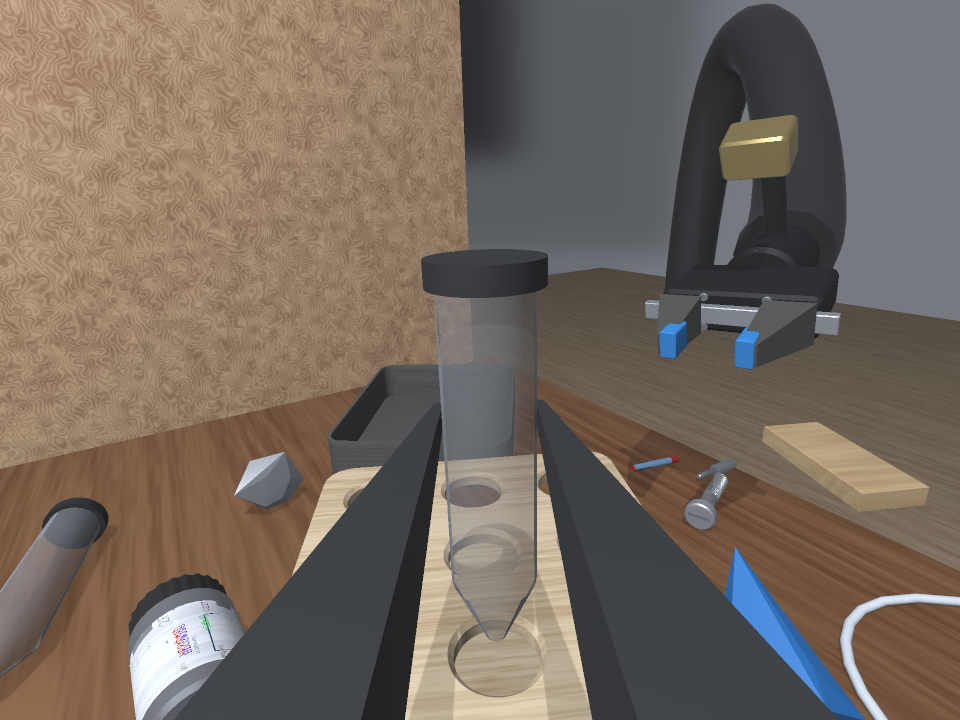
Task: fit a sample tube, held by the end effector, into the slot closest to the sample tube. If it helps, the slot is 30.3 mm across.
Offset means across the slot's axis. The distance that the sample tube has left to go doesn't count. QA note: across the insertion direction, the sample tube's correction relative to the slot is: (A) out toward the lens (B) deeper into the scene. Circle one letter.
A
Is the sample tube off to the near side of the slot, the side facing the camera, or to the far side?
far
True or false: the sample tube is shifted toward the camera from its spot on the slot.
False
